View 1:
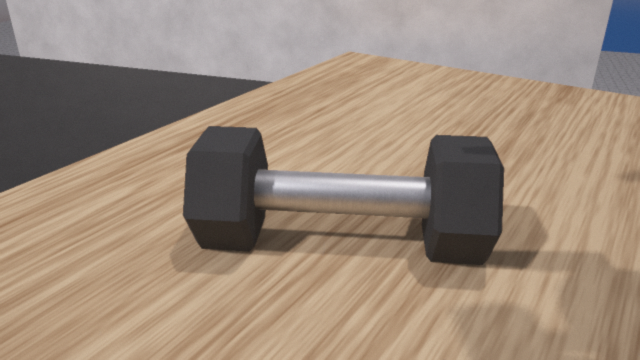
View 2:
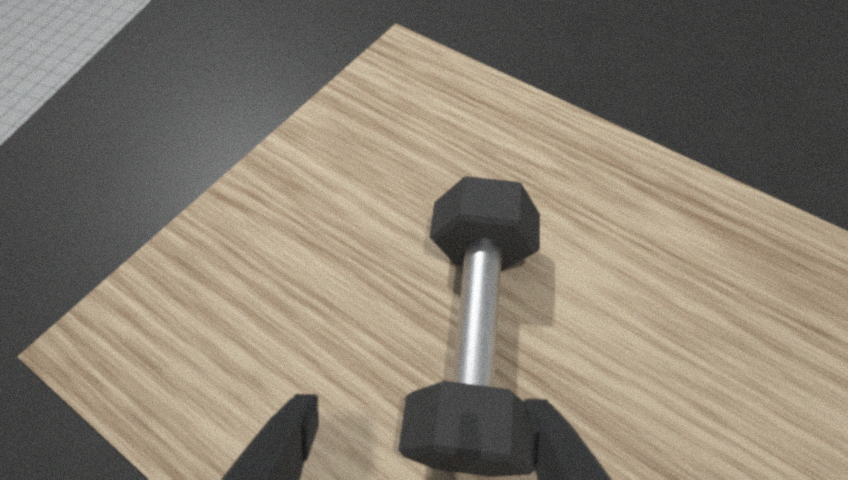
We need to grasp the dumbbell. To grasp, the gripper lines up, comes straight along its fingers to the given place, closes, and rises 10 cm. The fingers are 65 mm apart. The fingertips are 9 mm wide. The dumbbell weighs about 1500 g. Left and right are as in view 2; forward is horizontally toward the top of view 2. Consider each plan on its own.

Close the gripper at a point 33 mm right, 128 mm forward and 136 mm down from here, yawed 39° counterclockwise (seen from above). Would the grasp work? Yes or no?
No

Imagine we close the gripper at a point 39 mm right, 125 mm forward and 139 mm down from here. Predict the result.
It swings in the fingers, since they grip too far from its center of mass.
